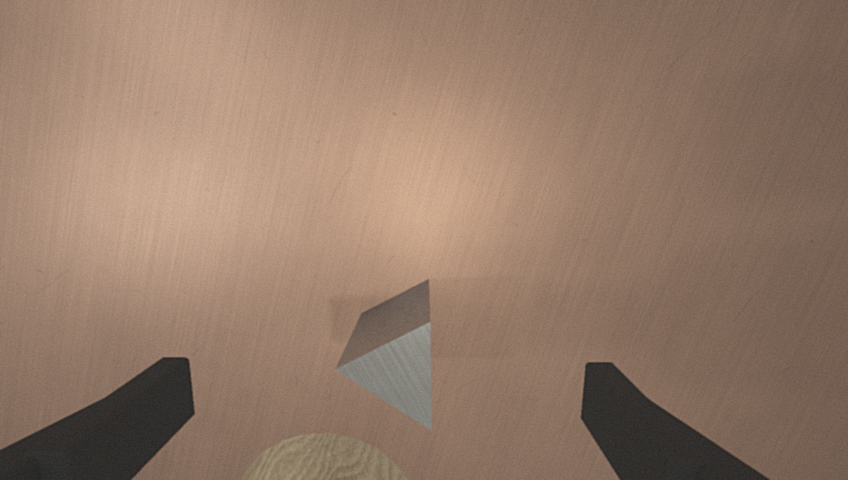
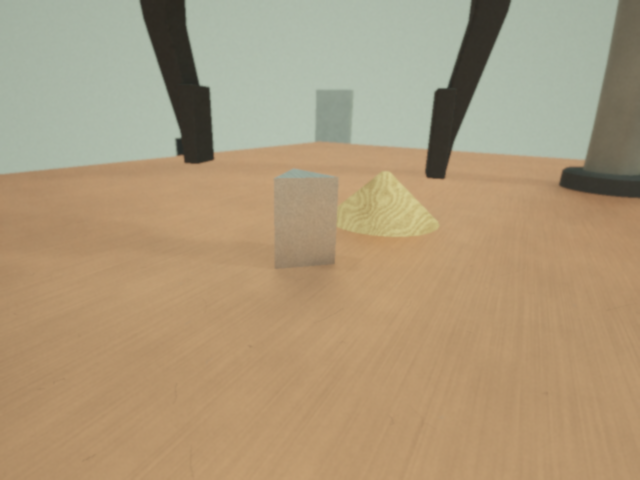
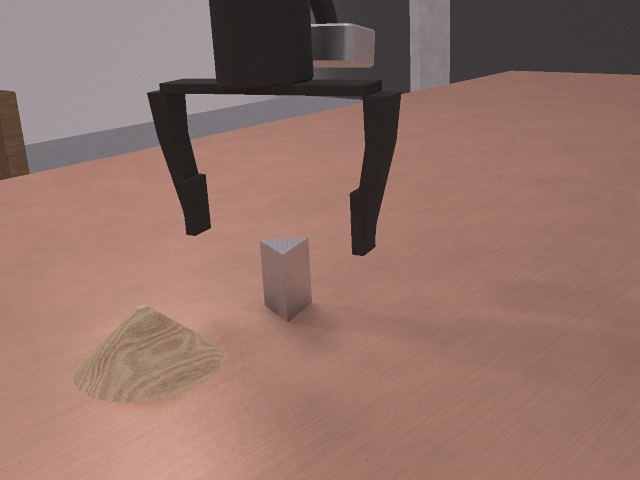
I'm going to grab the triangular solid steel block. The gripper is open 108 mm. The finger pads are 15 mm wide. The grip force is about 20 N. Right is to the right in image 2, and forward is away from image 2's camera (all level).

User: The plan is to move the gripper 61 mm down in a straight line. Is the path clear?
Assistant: No
